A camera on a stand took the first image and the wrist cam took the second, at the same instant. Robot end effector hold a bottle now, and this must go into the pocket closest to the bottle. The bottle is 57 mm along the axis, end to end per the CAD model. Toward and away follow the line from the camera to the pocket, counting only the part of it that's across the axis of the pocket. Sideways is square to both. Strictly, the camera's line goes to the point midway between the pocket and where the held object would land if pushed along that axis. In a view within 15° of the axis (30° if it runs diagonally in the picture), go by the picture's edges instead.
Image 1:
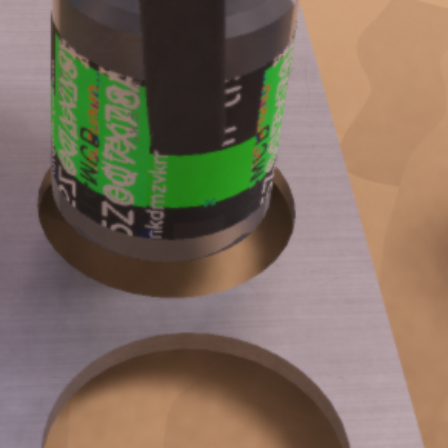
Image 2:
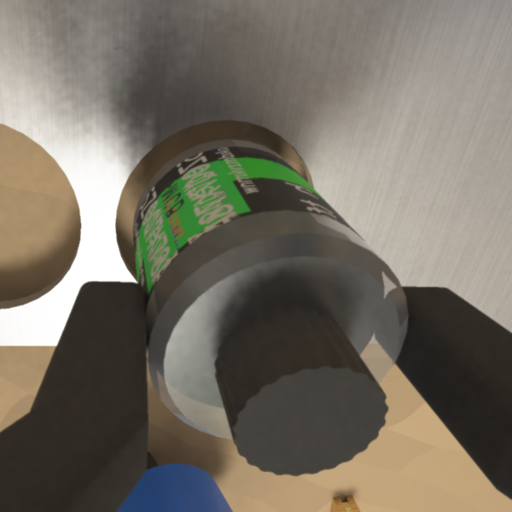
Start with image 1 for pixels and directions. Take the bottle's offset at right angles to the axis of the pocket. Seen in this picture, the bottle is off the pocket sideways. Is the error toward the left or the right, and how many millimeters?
Toward the left, 1 mm
